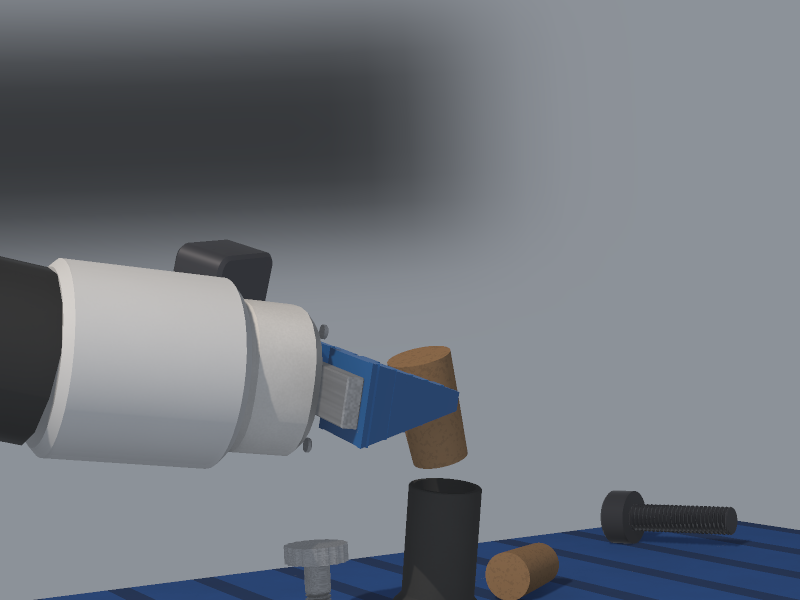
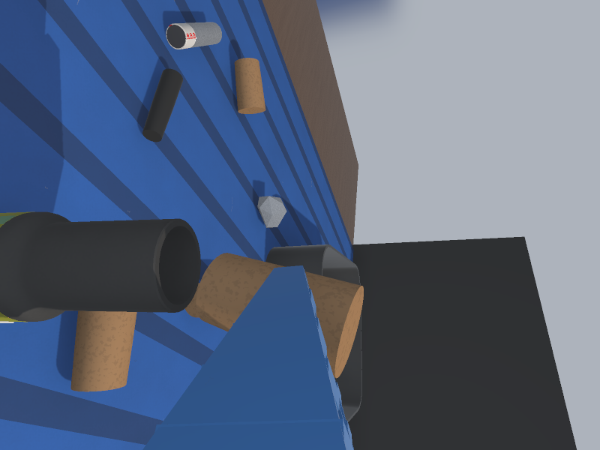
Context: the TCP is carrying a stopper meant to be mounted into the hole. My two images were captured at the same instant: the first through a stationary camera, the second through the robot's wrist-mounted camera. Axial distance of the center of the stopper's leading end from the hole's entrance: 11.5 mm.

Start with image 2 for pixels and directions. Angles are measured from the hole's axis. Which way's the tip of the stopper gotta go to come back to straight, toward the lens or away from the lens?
Toward
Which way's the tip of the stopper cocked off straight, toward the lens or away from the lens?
Away
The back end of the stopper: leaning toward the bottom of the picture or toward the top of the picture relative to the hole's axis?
down
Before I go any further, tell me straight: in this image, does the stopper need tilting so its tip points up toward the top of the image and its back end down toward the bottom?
No
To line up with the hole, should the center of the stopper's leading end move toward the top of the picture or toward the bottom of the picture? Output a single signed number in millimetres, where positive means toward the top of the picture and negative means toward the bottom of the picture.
+6
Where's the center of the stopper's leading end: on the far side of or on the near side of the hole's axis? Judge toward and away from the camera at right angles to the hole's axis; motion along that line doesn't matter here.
far side
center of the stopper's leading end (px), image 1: [440, 458]
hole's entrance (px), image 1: [445, 485]
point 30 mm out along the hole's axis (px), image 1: [451, 406]
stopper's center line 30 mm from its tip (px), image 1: [424, 381]
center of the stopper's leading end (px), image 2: [218, 287]
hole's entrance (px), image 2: [180, 264]
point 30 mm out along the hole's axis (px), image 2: [280, 264]
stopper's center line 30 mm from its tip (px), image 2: [315, 319]
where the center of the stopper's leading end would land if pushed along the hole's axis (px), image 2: [181, 286]
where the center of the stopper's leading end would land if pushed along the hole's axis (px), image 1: [438, 488]
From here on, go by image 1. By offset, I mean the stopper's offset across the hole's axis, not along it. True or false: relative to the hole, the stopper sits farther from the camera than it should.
False
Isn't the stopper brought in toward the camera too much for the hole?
Yes
